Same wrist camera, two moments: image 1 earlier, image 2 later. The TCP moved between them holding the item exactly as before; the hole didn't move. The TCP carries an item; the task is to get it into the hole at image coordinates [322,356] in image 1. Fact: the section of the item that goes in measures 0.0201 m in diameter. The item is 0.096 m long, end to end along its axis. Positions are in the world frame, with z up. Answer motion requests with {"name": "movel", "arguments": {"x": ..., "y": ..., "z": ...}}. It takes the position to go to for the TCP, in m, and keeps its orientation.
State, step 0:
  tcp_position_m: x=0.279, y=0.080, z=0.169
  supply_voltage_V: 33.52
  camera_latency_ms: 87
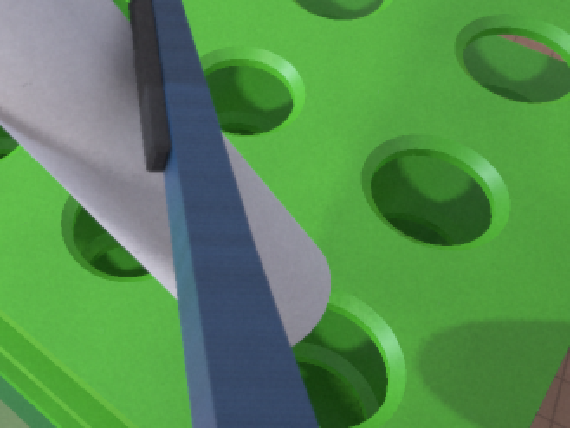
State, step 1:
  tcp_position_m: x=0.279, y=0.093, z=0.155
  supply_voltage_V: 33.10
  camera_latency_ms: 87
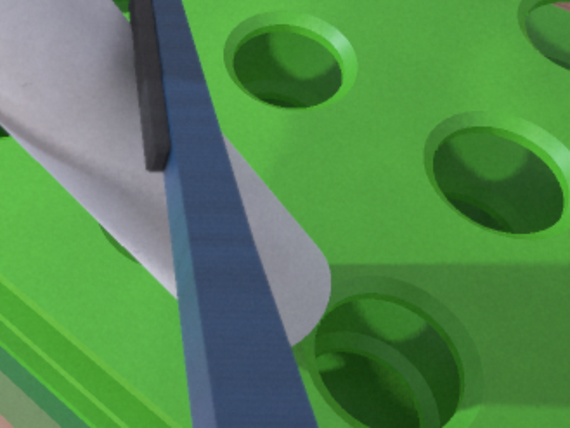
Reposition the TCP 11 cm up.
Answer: {"name": "movel", "arguments": {"x": 0.279, "y": 0.093, "z": 0.265}}
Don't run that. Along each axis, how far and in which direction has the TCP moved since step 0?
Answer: x=0.000, y=0.013, z=-0.014
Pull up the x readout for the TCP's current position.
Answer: 0.279 m
